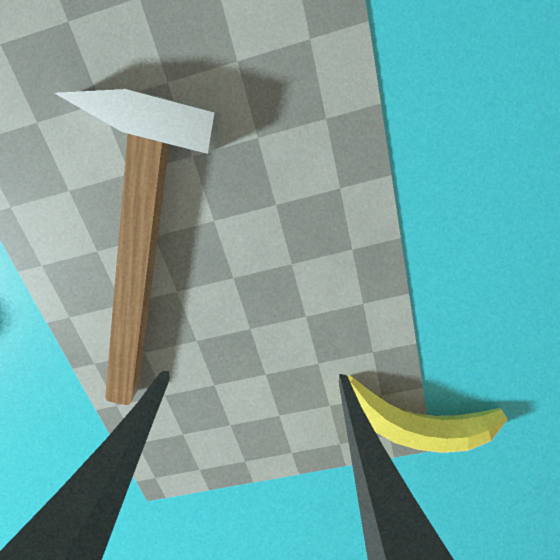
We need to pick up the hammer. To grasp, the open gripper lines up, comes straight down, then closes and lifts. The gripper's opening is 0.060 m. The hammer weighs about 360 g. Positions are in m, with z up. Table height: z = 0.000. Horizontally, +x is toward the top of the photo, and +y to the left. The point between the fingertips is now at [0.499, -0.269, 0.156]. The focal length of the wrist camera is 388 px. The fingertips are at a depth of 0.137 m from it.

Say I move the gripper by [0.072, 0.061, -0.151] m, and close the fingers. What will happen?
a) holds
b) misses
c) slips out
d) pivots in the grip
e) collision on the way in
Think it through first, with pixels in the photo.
Open fingertips: [128, 136] and [221, 137]
Their height above the table: 0.006 m
Way in: clear.
The fingers overlap it by 0.018 m from their tips.
Width at the pads: 0.053 m
Once gripped, the pads press on it about 15° from head-on.
Weight: about 360 g
Center of mass: [152, 143], 0.011 m horizontally from the middle of where it's gripped
The pads can hold that.
Answer: a

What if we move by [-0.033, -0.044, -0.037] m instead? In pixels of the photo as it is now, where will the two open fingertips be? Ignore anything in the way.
[291, 384] and [418, 387]

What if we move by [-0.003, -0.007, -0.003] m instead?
[192, 376] and [357, 379]

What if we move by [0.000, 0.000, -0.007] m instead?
[174, 363] and [336, 366]
